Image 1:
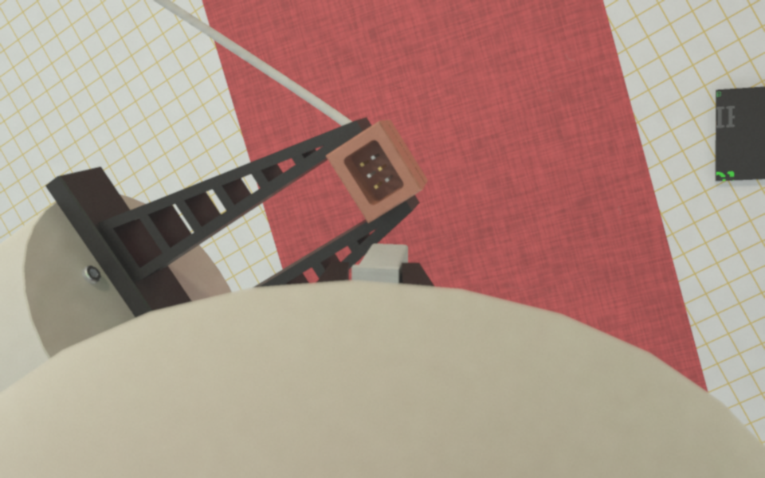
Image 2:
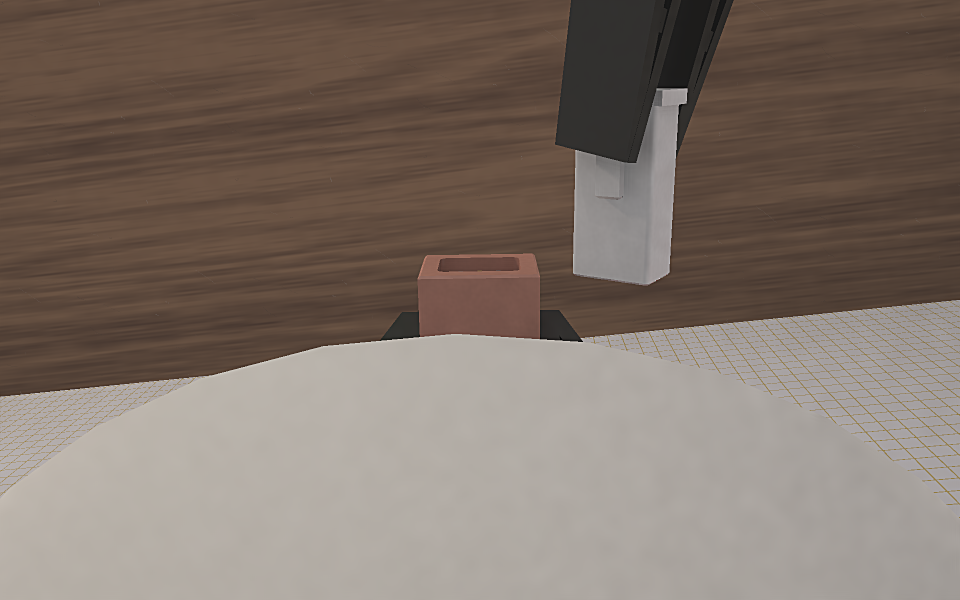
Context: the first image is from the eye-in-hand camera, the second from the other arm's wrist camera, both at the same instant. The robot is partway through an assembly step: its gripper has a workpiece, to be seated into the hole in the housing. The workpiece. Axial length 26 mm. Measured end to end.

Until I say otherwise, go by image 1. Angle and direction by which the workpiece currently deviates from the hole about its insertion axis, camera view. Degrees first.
33° clockwise

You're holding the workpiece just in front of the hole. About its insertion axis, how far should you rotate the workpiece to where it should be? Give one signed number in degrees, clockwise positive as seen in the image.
-33°

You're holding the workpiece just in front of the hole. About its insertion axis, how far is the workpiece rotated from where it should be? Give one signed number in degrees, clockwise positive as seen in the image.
+33°

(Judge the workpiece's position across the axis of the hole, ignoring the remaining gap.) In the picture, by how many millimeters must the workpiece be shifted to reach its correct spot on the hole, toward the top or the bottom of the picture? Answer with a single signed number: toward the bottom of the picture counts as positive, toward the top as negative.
-22.3 mm

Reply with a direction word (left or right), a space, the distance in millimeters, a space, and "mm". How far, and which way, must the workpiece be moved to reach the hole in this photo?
left 3.7 mm

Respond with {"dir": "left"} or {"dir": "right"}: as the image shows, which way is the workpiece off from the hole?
{"dir": "right"}
